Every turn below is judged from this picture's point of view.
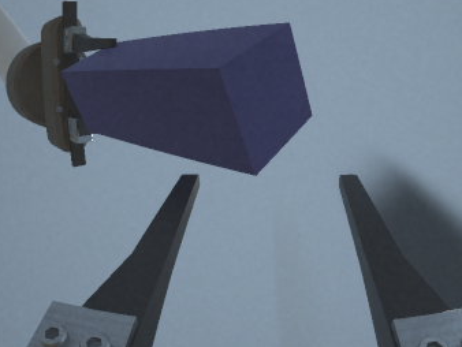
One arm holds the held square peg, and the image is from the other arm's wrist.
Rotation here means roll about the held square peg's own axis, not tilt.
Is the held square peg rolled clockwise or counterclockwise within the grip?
counterclockwise
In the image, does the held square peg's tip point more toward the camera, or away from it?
toward
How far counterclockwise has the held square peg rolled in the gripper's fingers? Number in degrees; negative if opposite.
23.2
